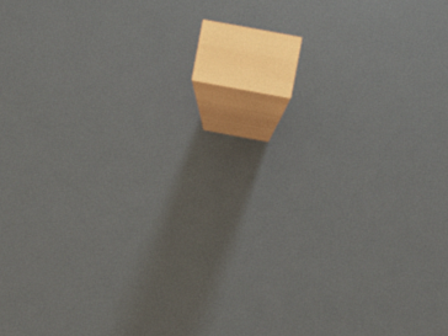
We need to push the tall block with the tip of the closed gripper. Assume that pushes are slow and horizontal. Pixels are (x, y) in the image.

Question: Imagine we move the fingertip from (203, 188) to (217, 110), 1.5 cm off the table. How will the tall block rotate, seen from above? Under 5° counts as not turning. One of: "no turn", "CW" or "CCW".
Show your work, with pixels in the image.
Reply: In the image, it goes mostly up.
The center of mass is at (242, 93). Projected to the push's height, it's at (240, 110).
The push's line passes left of the center of mass.
Pushing up, left of the center of mass, turns it clockwise.
Answer: CW
